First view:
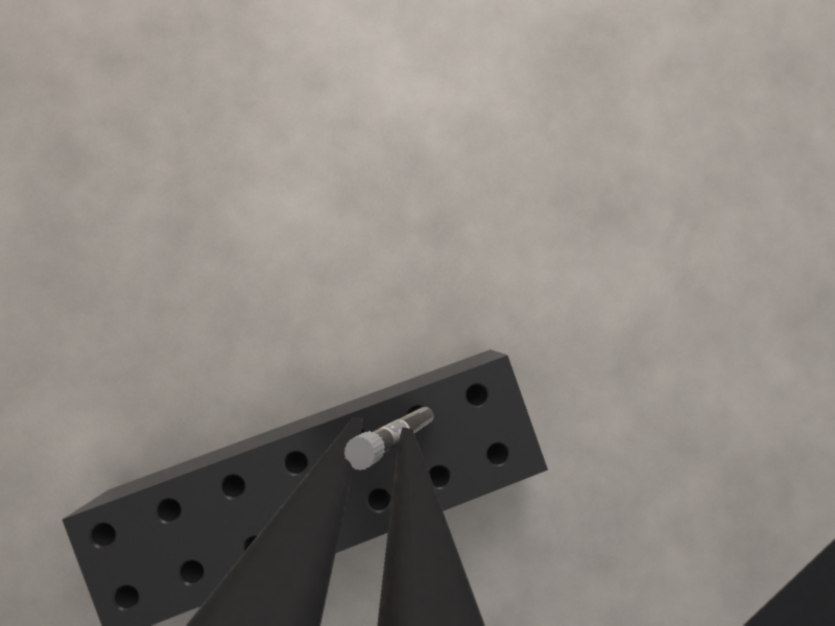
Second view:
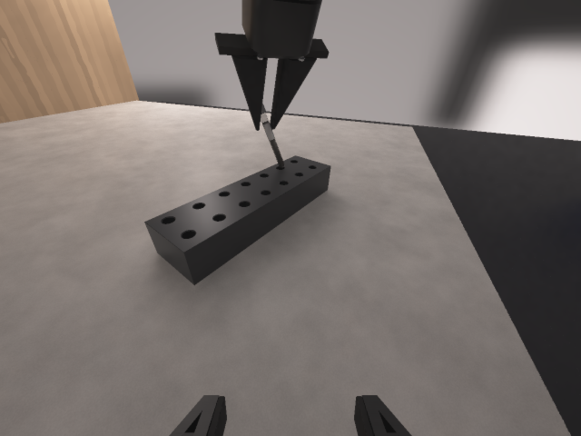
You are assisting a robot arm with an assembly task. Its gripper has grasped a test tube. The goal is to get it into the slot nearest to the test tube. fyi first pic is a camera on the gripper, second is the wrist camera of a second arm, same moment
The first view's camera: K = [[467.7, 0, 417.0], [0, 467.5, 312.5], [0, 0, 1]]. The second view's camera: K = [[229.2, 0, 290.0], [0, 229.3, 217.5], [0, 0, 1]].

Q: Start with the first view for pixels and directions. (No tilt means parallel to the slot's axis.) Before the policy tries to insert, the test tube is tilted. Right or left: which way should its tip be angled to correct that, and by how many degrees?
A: Left, 21 degrees
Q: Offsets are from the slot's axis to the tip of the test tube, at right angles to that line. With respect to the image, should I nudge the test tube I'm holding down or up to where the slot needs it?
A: down
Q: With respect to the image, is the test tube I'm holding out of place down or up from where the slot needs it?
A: up
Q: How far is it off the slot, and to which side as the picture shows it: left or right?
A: 4 mm to the right
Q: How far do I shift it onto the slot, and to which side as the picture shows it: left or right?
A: 4 mm to the left
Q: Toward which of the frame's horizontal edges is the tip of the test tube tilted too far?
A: Toward the bottom edge
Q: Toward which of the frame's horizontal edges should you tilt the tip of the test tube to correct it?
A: Toward the top edge
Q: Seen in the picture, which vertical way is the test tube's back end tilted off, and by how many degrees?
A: Up, 3°
